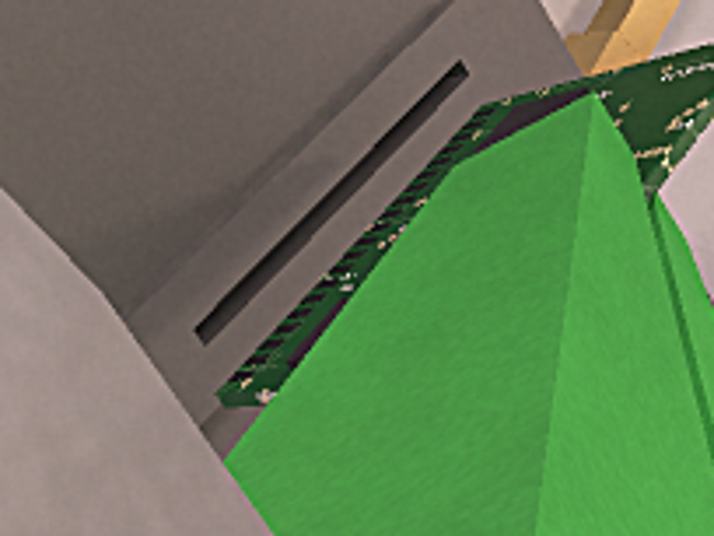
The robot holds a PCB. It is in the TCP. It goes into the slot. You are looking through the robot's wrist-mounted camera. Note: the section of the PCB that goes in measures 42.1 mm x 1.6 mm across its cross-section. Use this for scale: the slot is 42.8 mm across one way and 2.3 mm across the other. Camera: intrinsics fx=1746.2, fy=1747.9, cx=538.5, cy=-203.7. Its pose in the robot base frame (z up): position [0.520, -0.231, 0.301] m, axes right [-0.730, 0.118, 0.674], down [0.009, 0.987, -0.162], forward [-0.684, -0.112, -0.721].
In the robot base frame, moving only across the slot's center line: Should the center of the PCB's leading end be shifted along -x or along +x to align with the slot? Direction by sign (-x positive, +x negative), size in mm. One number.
6
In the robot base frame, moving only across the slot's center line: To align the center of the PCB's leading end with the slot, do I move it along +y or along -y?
-y
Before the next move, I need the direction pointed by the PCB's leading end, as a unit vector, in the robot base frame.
[-0.01, 0.13, -0.99]
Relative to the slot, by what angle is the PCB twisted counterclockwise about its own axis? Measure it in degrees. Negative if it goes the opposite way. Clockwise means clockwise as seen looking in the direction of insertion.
-1
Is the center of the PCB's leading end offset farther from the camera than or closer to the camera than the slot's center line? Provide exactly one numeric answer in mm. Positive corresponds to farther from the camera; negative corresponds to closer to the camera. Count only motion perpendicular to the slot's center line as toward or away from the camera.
-5
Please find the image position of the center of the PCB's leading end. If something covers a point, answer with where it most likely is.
x=363, y=244
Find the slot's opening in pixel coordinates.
x=342, y=192
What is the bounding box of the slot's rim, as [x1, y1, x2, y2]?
[192, 58, 469, 347]
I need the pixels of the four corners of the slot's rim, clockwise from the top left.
x=459, y=58, x=469, y=75, x=205, y=347, x=192, y=329
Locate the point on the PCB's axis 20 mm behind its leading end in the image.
x=493, y=218
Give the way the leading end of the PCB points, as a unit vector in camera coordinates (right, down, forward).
[-0.65, 0.29, 0.71]
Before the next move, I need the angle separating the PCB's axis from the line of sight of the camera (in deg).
35
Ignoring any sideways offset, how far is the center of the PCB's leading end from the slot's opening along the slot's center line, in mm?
11 mm
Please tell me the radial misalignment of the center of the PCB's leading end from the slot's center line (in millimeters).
7
